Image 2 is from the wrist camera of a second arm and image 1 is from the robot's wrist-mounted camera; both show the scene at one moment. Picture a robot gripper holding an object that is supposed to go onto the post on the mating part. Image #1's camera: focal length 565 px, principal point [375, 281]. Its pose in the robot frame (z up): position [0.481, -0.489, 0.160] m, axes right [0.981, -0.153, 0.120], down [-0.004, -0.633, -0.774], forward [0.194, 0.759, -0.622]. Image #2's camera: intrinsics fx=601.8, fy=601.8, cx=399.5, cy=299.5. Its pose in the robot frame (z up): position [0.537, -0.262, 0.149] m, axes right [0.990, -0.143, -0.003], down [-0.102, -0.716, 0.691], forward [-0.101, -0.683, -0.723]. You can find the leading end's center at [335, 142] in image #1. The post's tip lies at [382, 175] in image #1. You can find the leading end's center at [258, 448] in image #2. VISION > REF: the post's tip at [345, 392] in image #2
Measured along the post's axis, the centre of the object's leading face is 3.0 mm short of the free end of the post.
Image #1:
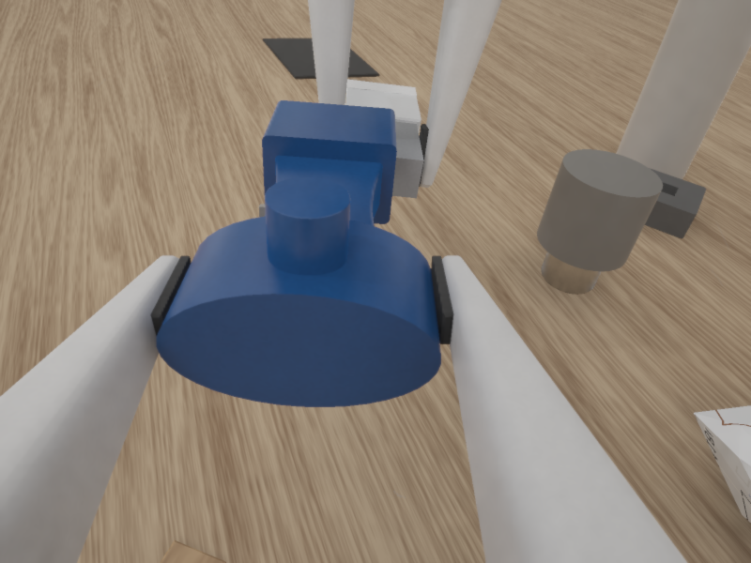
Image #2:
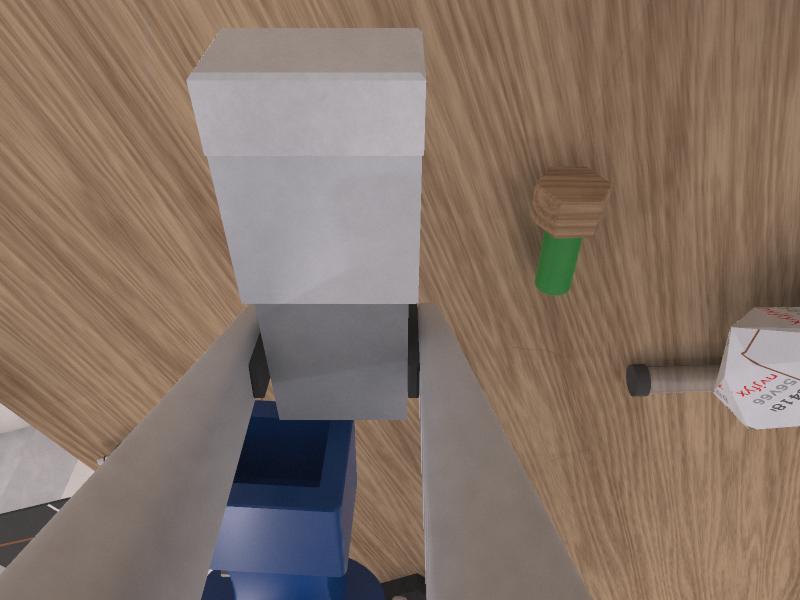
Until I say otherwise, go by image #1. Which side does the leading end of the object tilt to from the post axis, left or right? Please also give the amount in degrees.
right, 1.4 degrees

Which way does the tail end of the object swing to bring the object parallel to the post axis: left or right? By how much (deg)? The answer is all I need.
right, 1.4 degrees

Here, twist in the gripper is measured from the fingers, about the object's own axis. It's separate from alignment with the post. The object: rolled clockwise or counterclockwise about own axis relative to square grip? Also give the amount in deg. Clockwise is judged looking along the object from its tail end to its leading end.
clockwise, 3.7 degrees

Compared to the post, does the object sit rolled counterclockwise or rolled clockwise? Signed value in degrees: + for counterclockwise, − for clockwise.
2.8

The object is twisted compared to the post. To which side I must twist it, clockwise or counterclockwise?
Clockwise

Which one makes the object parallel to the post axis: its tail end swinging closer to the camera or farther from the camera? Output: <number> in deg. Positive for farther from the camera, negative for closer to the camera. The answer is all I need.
0.1

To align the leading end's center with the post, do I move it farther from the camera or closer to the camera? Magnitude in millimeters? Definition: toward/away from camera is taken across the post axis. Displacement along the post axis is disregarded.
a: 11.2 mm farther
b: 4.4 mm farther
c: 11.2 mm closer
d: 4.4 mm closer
a

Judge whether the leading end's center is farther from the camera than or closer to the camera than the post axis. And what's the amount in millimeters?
closer, 11.2 mm

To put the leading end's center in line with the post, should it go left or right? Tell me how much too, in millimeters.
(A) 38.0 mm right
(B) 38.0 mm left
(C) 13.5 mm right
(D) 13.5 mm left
C

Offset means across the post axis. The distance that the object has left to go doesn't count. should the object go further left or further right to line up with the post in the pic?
further right
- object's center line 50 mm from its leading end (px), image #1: [318, 241]
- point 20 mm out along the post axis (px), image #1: [384, 210]
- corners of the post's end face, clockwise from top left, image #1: [347, 152], [423, 160], [416, 198], [343, 190]
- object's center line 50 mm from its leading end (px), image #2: [287, 577]
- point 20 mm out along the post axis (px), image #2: [351, 456]
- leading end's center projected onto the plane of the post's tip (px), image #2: [255, 438]
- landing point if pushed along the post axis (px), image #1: [335, 138]

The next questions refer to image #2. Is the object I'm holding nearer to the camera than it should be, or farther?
It's nearer than it should be.

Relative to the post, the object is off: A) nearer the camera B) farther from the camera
A
